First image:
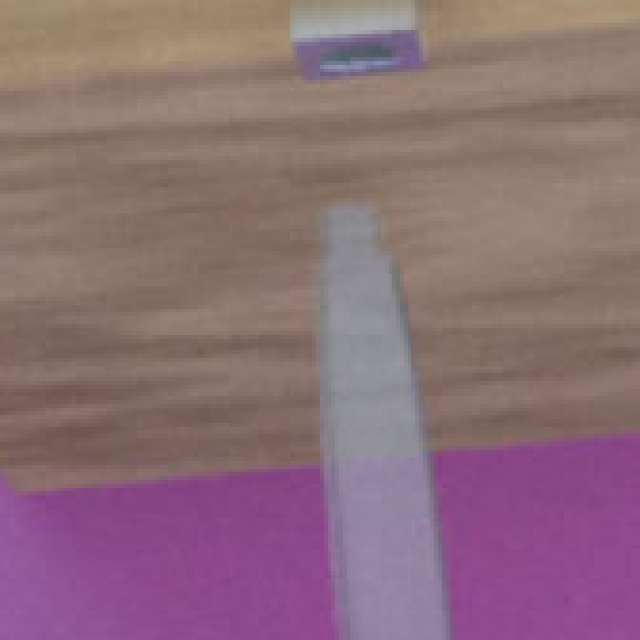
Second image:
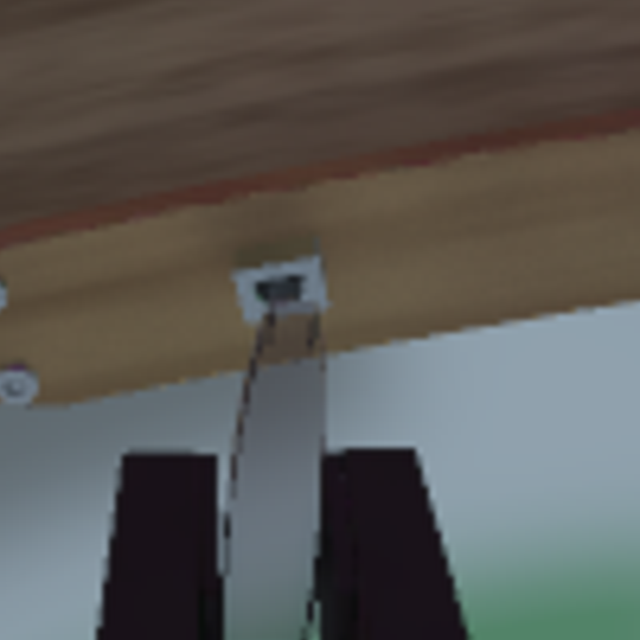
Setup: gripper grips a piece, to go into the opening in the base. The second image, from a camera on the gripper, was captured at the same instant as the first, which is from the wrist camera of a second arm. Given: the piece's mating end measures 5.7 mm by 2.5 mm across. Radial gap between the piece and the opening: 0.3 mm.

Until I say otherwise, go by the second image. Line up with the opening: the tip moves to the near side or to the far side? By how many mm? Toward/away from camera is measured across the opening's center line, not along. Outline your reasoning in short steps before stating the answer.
The second image: tip at (293, 308), opening at (281, 290)
The first image: tip at (350, 211), opening at (360, 55)
Let g be the gap along the axis, d the offset away from the second image's camera, and s the offset to the right in the second image
s ≈ 1.3 mm
In the second image it looks 2.0 mm out along the axis: 0.48 g + 0.88 d - 0.01 s = 2.0
In the first image it looks 12.8 mm out along the axis: 0.88 g - 0.48 d - 0.03 s = 12.8
Solving: g = 12.2 mm, d = -4.4 mm
So: Far side, 4.4 mm
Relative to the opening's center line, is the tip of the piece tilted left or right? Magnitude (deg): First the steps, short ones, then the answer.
Tip at (293, 308)
50 mm back along its center line: (270, 567)
If it were straight, that would be at (298, 587)
The difference has a component of 27.4 px left
At about 11.36 px/mm, that's 27.4 / 11.36 = 2.4 mm
Its rear end leans asin(2.4 / 50) = 3° that way, so its tip points right
So: Right, 3°
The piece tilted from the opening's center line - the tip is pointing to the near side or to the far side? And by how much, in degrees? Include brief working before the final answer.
If it were straight, the piece would be seen about 29° from end-on
It's seen about 27° from end-on
Its rear end leans 29 - 27 = 2° to the near side, so its tip points to the far side
So: Far side, 2°
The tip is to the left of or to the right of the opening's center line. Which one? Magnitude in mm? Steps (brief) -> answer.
Tip at (293, 308), opening at (281, 290)
Gap along the axis ≈ 12.2 mm
Pushed straight in, it lands at (292, 258)
Its miss has a component of 11.2 px right
Scale that way ≈ 8.39 px/mm
Offset = 11.2 / 8.39 = 1.3 mm
So: Right, 1.3 mm
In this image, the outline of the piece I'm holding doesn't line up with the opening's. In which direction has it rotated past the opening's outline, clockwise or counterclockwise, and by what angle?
Clockwise, 13°.
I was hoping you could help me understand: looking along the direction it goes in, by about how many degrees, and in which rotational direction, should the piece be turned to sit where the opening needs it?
13° counterclockwise
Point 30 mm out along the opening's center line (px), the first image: (380, 386)
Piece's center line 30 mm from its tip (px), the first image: (387, 551)
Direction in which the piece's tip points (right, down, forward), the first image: [-0.13, -0.96, 0.25]
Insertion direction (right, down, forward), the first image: [-0.09, -0.95, 0.30]
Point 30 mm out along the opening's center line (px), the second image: (281, 428)
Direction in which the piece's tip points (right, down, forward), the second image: [-0.06, -0.59, 0.81]
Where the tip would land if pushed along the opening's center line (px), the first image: (342, 80)
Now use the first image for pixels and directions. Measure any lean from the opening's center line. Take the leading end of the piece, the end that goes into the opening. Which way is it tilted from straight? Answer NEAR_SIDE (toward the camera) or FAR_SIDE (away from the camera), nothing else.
NEAR_SIDE
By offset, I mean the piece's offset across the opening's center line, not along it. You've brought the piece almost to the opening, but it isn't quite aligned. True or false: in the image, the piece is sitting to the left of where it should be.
True
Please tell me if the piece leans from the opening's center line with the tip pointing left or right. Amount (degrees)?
Left, 3°
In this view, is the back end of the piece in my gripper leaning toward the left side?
No
